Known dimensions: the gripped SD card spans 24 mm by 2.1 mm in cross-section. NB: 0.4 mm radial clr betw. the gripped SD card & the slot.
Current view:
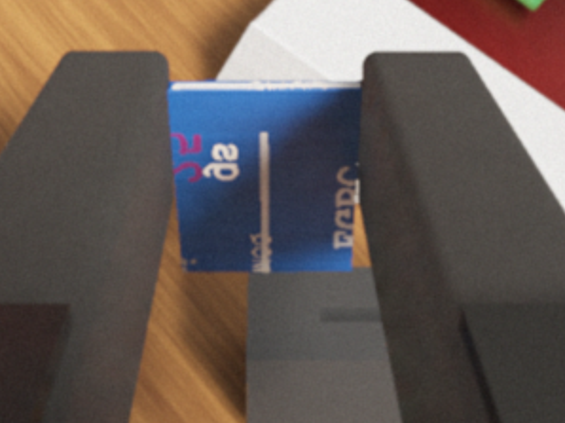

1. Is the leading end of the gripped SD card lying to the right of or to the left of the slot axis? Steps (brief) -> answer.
Leading end at (266, 267), slot at (404, 314)
Gap along the axis ≈ 9.1 mm
Pushed straight in, it lands at (266, 311)
Its miss has a component of 137.5 px to the left
Scale that way ≈ 6.79 px/mm
Offset = 137.5 / 6.79 = 20.3 mm
So: left

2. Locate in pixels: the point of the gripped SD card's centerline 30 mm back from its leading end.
(264, 97)

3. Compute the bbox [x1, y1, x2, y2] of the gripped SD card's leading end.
[181, 261, 351, 273]

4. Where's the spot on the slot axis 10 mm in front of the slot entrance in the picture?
(409, 266)

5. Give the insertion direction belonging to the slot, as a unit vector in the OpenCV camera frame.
[0.00, 0.77, 0.63]

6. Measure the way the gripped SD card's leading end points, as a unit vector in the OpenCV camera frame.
[0.01, 0.77, 0.64]

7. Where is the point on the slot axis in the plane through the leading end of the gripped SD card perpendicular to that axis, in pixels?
(409, 270)
